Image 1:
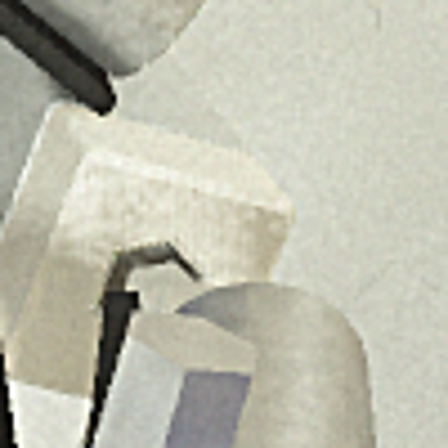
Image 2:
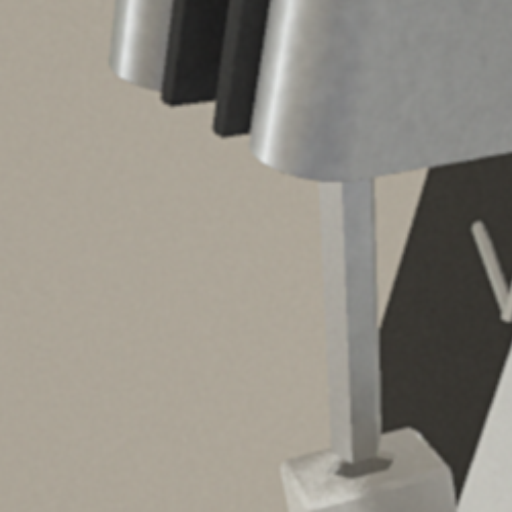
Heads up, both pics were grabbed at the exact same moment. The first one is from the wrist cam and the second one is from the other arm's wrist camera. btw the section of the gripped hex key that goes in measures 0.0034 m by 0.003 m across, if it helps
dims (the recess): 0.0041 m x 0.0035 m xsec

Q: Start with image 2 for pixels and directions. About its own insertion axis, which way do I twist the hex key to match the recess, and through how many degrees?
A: Clockwise, through 5.2 degrees.
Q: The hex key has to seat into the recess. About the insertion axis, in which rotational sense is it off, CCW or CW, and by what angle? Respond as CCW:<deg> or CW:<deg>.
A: CCW:5.2
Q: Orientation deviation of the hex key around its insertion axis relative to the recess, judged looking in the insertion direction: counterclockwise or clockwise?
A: counterclockwise
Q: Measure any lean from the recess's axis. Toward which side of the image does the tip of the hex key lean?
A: Left
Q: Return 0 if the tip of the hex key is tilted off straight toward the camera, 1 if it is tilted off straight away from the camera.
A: 1
